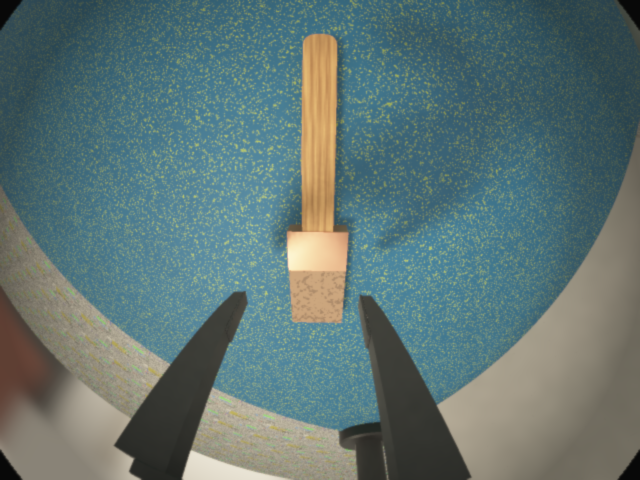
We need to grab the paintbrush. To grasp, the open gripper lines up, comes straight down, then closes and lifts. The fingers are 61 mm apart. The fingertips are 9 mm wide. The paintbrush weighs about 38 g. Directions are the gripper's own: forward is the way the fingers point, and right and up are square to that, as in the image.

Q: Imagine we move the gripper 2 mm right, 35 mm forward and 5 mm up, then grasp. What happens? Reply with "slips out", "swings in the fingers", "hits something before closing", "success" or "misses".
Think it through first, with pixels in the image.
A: Open fingertips: (263, 260) and (356, 262)
Their height above the table: 5 mm
Way in: clear.
The fingers overlap it by 8 mm from their tips.
Width at the pads: 35 mm
Once gripped, the pads press on it head-on.
Weight: about 38 g
Center of mass: (318, 216), 32 mm horizontally from the middle of where it's gripped
The pads can hold that.
Answer: success

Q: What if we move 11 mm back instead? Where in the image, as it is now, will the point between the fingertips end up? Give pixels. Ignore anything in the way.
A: (299, 313)

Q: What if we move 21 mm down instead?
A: (302, 327)

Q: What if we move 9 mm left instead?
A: (284, 299)

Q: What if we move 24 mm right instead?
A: (347, 300)

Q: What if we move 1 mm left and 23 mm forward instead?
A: (303, 276)

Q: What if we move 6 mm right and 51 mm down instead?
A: (313, 358)
